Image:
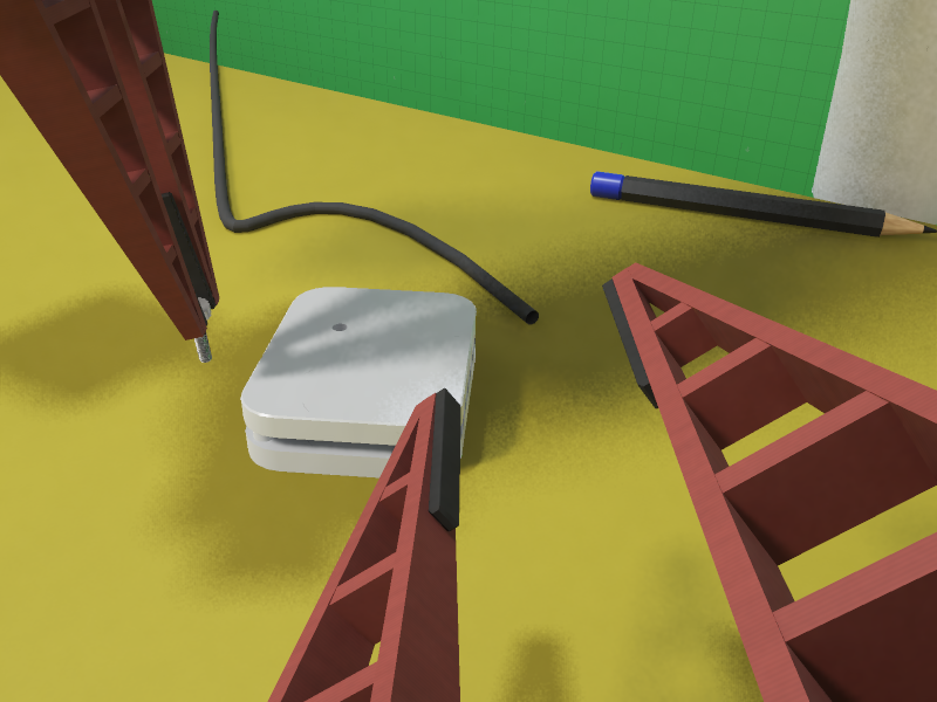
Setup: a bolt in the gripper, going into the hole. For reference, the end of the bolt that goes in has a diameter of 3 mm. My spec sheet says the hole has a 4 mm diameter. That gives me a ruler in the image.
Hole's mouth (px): (339, 327)
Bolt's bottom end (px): (205, 358)
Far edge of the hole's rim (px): (338, 323)
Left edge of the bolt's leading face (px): (199, 359)
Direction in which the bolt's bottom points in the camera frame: [-0.04, 0.73, 0.68]
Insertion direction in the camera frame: [-0.02, 0.86, 0.51]
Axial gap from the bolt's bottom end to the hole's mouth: 2.2 mm
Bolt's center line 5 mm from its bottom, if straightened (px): (202, 340)
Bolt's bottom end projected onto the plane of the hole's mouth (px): (207, 366)
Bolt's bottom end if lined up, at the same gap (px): (339, 320)
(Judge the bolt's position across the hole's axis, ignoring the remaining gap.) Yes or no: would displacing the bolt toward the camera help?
No
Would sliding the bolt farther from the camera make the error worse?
No
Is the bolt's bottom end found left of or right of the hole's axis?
Left
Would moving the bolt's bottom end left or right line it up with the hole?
Right
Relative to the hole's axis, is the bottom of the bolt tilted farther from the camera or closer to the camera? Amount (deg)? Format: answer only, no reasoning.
Farther, 12.0°
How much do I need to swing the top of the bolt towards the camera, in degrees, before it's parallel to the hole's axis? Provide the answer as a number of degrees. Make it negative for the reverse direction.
-12.0
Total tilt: 12.2°
